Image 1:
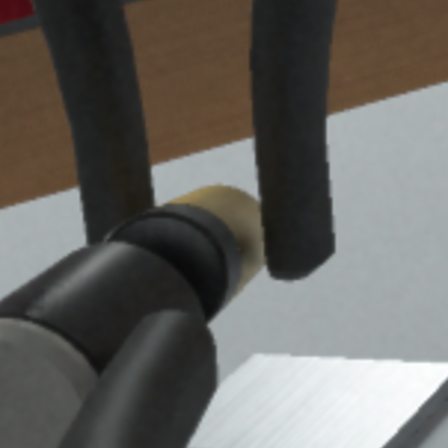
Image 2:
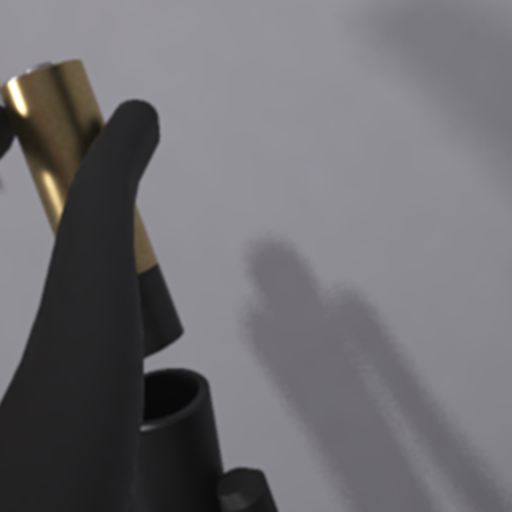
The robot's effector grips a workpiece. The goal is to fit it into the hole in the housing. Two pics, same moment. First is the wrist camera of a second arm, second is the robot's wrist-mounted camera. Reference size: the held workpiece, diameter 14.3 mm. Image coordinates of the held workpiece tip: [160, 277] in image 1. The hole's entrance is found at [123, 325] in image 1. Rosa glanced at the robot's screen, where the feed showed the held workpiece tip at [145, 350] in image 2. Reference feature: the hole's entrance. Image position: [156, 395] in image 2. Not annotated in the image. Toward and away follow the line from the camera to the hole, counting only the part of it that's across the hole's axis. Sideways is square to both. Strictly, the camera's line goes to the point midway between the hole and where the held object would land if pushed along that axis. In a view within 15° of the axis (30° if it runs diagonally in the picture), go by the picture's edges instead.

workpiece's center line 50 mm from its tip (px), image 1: [219, 236]
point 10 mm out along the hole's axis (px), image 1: [163, 293]
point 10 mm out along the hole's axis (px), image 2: [147, 342]
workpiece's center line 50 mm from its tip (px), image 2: [40, 73]
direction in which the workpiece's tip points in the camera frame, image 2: [0.36, 0.93, -0.03]
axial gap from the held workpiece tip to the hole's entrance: 9.7 mm
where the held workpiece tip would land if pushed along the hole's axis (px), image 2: [154, 402]
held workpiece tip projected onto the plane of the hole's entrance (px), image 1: [121, 308]
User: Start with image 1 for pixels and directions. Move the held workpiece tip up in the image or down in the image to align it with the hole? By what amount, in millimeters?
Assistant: down, 1.5 mm
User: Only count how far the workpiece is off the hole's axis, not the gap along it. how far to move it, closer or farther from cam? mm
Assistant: farther, 1.2 mm
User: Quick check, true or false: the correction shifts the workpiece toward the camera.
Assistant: False
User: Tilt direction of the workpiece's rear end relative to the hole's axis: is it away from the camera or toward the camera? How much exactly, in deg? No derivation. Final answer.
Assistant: away, 19 deg
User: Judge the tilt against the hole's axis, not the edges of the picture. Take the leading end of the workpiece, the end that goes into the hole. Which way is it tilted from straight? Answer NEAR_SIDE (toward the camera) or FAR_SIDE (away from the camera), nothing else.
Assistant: NEAR_SIDE
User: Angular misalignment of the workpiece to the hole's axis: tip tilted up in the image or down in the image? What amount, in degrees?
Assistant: up, 1 deg
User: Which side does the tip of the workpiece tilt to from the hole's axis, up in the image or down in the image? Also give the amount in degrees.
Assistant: up, 1 deg
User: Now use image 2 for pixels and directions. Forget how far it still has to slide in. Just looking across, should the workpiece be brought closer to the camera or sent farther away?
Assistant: farther away
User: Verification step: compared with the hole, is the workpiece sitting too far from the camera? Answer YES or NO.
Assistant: NO
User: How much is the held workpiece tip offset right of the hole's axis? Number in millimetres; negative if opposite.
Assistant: -0.6
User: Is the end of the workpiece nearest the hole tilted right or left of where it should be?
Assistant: right
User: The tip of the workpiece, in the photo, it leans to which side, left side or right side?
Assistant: right
